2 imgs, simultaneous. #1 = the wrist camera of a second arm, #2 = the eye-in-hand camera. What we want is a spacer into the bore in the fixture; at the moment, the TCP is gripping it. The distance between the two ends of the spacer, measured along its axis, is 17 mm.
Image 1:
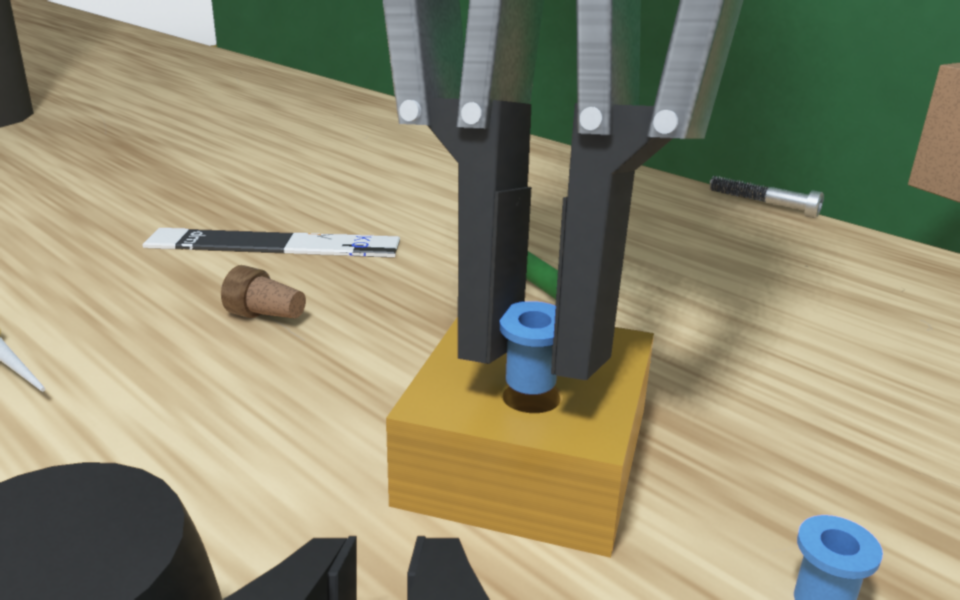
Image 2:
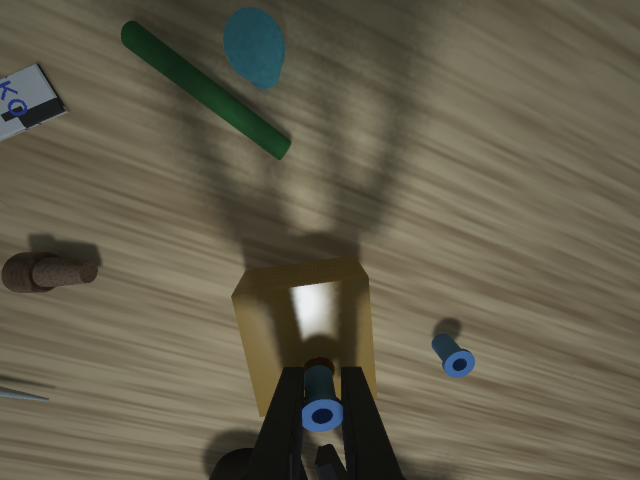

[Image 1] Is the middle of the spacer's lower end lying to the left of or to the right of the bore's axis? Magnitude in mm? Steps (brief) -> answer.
Leading end at (531, 378), bore at (531, 395)
Gap along the axis ≈ 4.0 mm
Pushed straight in, it lands at (530, 392)
Its miss has a component of 1.5 px left
Scale that way ≈ 4.09 px/mm
Offset = 1.5 / 4.09 = 0.4 mm
Final answer: Left, 0.4 mm
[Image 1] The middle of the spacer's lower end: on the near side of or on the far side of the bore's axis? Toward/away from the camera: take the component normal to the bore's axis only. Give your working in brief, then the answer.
Image 1: leading end at (531, 378), bore at (531, 395)
Image 2: leading end at (317, 376), bore at (319, 371)
Let g be the gap along the axis, d the offset away from image 1's camera, and s the offset to the right in image 1
s ≈ -0.4 mm
In image 1 it looks 4.1 mm out along the axis: 0.84 g + 0.55 d = 4.1
In image 2 it looks 1.9 mm out along the axis: 0.69 g - 0.71 d - 0.18 s = 1.9
Solving: g = 4.0 mm, d = 1.3 mm
Final answer: Far side
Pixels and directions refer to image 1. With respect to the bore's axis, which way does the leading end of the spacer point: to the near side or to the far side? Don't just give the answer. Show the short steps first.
If it were straight, the spacer would be seen about 58° from end-on
It's seen about 54° from end-on
Its back end leans 58 - 54 = 4° to the near side, so its leading end points to the far side
Final answer: Far side
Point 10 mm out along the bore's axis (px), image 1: (533, 360)
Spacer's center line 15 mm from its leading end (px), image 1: (534, 326)
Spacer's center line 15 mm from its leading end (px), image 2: (321, 410)
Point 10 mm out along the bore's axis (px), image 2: (320, 390)
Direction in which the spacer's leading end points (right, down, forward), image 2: [-0.10, -0.32, 0.94]
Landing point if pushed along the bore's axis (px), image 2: (317, 369)
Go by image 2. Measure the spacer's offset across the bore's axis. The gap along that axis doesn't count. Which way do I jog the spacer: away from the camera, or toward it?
away
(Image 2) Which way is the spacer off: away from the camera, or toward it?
toward
